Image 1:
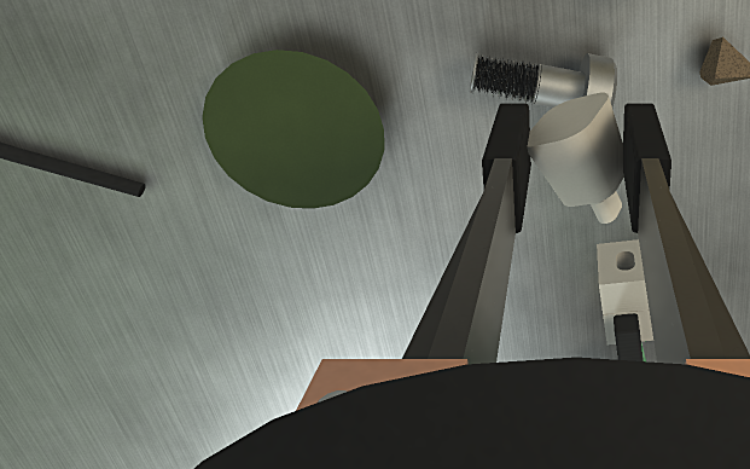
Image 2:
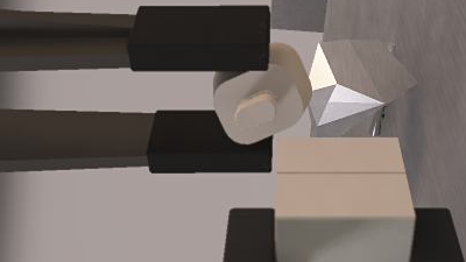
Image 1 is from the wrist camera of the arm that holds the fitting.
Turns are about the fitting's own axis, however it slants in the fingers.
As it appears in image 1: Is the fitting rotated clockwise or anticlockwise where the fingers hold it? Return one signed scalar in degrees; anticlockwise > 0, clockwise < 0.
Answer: -24
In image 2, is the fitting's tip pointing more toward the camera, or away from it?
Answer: Toward
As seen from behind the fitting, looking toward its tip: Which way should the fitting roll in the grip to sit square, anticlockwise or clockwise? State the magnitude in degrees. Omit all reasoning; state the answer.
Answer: Anticlockwise, 24 degrees
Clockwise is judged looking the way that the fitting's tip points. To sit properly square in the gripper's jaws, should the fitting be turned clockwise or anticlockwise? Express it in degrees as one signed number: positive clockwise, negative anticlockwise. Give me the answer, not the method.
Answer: -24
